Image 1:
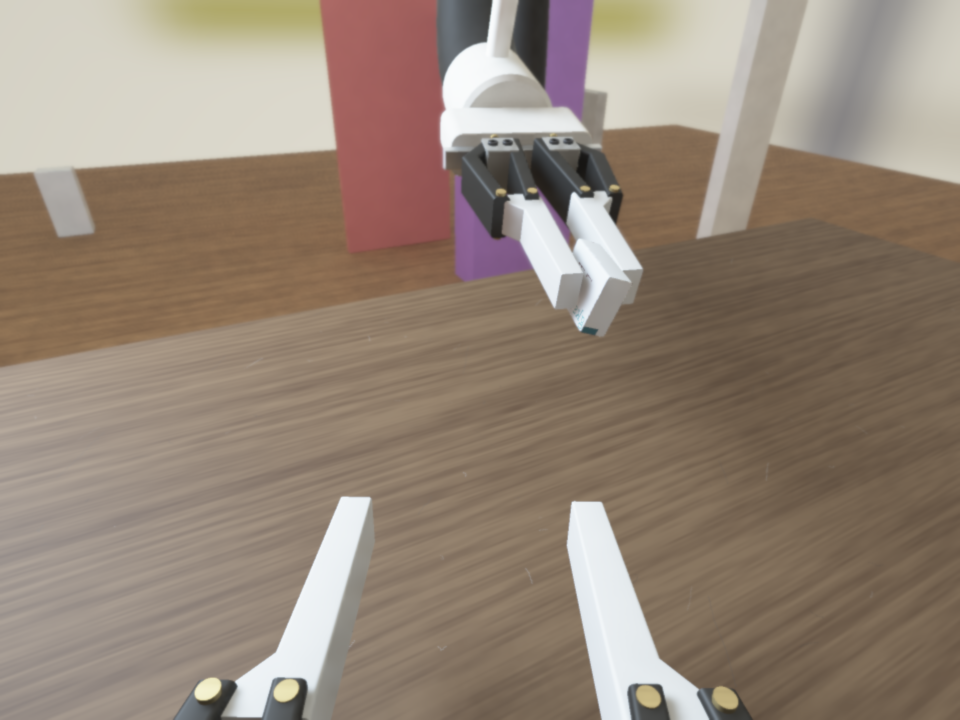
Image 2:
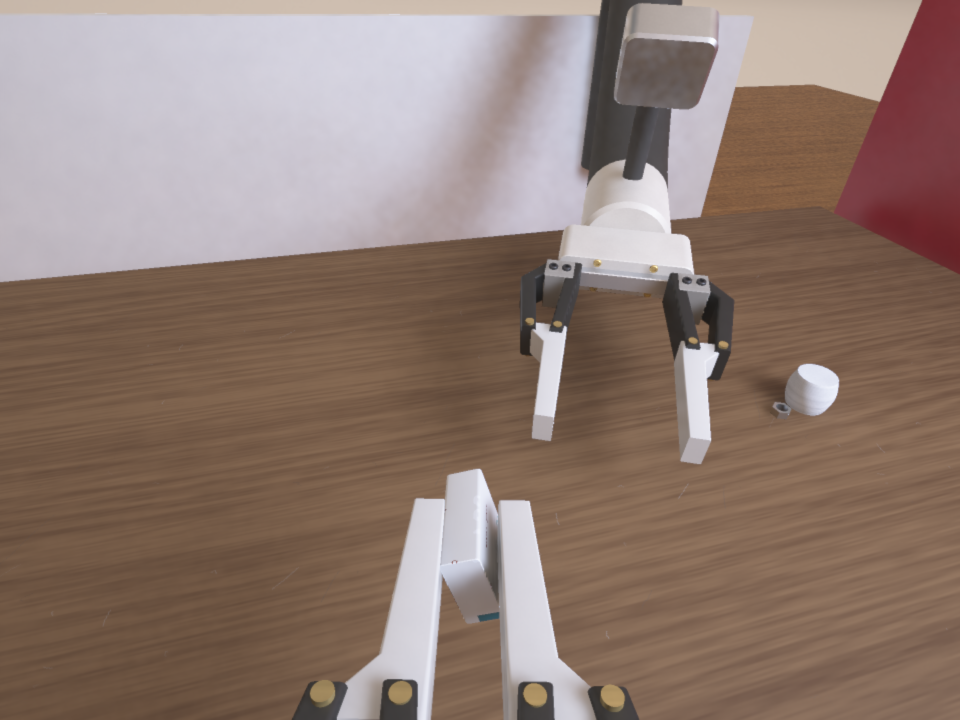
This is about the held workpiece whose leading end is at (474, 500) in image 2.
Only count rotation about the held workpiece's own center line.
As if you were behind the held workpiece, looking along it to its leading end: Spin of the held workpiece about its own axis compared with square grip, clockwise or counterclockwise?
Counterclockwise
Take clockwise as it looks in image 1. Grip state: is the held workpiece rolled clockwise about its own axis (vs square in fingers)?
Yes
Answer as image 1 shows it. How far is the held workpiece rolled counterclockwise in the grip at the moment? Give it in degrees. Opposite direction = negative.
-17
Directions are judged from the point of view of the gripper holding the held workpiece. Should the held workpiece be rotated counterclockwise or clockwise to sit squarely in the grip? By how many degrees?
17° clockwise
